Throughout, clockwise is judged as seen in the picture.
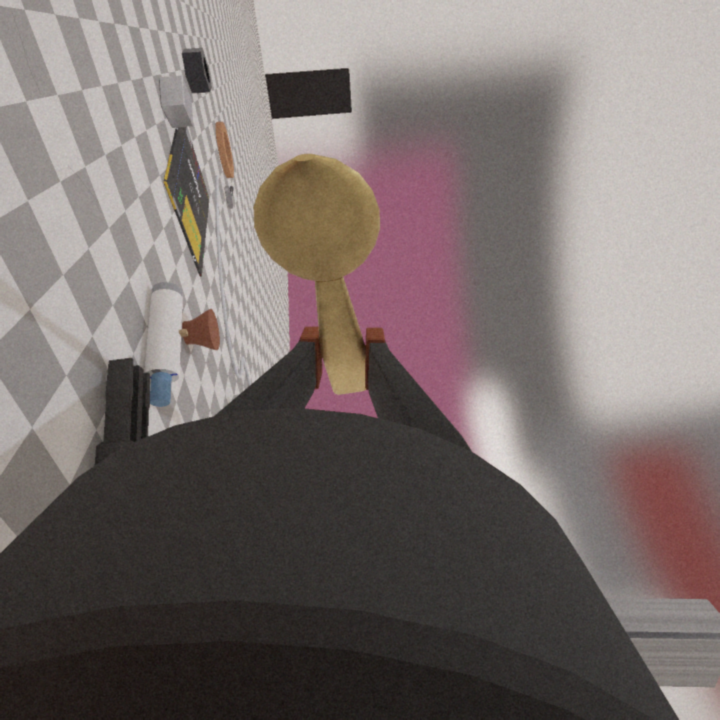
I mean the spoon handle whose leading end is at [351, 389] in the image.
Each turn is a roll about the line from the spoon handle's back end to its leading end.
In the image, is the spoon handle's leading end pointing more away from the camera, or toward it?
away
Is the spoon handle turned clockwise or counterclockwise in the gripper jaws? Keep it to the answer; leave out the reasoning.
counterclockwise
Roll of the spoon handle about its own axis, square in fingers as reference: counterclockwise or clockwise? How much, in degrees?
counterclockwise, 9 degrees
